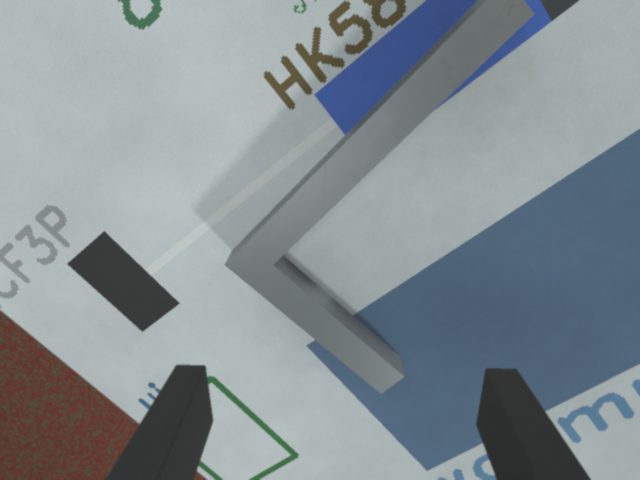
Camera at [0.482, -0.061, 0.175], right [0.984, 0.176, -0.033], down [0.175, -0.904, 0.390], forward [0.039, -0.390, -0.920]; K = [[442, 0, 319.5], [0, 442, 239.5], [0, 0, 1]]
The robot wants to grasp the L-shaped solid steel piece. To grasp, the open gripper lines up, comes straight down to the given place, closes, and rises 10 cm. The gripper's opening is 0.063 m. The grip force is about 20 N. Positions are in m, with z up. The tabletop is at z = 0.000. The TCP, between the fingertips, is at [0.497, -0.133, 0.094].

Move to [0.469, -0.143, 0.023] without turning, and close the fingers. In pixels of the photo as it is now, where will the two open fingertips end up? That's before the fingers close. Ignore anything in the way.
[184, 271] and [346, 271]

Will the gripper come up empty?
Yes

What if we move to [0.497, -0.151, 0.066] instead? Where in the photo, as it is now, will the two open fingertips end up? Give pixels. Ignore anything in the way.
[229, 373] and [433, 375]

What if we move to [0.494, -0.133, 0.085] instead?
[208, 365] and [457, 368]

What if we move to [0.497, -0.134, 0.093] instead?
[211, 391] and [476, 395]

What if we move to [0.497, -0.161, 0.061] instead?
[229, 386] and [422, 389]

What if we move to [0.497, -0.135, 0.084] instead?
[219, 370] and [466, 373]
